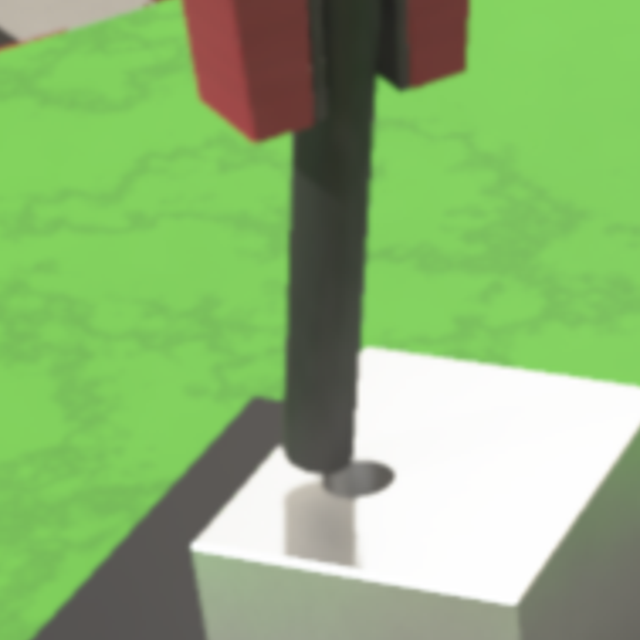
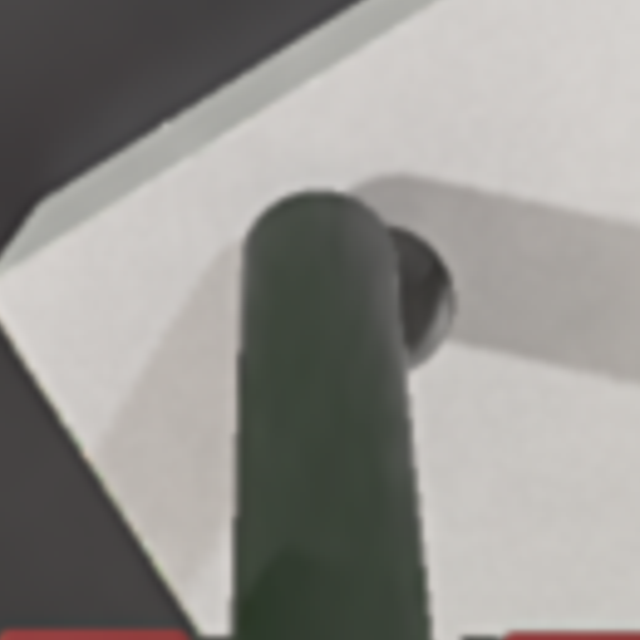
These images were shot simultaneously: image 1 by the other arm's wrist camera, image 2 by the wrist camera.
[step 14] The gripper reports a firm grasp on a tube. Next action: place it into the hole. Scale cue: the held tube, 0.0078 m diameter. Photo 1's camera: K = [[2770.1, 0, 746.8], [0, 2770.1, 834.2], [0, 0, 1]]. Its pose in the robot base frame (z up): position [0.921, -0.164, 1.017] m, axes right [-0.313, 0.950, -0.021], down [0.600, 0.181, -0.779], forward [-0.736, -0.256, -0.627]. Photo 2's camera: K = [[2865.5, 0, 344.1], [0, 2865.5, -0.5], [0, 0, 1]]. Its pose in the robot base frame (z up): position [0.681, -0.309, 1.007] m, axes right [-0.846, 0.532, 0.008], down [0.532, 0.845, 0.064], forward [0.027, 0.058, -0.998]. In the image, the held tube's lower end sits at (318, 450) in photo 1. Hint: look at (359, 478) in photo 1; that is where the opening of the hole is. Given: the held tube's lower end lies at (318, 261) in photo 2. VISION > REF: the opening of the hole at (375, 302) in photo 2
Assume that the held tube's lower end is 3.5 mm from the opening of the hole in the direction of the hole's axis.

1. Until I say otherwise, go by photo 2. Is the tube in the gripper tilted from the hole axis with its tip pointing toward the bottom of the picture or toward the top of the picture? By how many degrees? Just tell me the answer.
up, 14 deg

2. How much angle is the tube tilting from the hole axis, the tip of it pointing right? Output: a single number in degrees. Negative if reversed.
-1

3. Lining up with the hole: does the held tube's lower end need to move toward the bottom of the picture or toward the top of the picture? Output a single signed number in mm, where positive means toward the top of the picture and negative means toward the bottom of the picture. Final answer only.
-3

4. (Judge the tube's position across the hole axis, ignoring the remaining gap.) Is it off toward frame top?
Yes

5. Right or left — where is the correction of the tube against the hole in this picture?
Right
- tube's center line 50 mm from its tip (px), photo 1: (336, 49)
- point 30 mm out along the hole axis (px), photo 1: (326, 222)
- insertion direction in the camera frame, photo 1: [0.02, 0.78, 0.63]
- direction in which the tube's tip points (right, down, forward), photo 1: [-0.15, 0.64, 0.75]
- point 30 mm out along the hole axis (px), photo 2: (389, 425)
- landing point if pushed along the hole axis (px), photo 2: (318, 250)
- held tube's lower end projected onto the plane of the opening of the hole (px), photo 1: (322, 478)
